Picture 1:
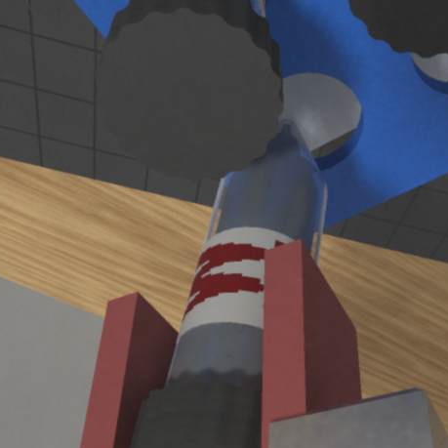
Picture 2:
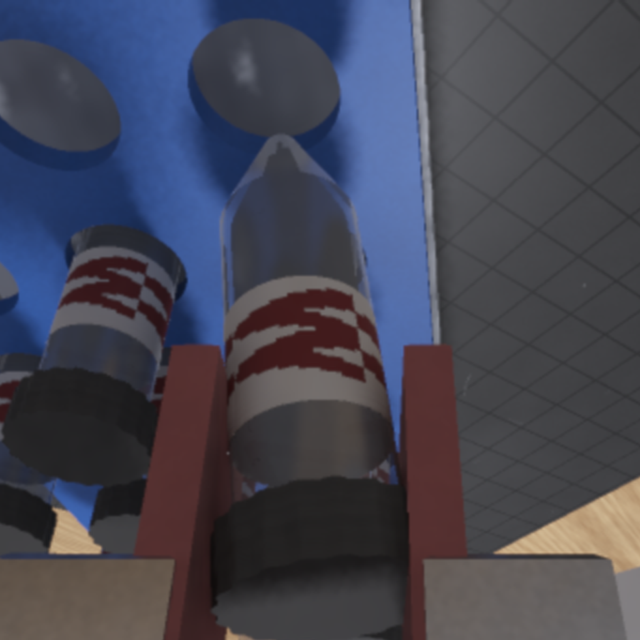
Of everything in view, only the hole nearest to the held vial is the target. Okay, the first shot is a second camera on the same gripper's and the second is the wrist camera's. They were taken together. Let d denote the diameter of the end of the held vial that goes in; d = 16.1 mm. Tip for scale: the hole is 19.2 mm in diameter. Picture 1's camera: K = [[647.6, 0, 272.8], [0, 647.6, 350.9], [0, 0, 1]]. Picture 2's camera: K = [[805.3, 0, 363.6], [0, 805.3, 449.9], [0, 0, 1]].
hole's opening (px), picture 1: (306, 126)
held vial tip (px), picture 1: (286, 129)
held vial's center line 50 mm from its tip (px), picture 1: (232, 395)
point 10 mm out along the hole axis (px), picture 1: (309, 162)
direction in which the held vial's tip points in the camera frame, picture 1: [0.14, -0.82, 0.55]
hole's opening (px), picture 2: (264, 93)
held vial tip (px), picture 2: (280, 147)
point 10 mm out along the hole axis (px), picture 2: (255, 145)
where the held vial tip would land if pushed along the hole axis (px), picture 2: (284, 121)
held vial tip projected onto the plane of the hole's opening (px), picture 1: (285, 111)
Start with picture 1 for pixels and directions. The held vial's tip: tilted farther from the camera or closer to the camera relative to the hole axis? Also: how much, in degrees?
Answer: closer, 3.5 deg
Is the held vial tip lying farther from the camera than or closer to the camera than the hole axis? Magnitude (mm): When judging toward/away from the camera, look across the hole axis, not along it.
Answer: closer, 3.1 mm
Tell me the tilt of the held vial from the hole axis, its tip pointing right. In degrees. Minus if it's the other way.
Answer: 9.0
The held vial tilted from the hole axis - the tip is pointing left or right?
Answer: right
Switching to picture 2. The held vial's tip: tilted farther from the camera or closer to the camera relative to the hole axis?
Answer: farther
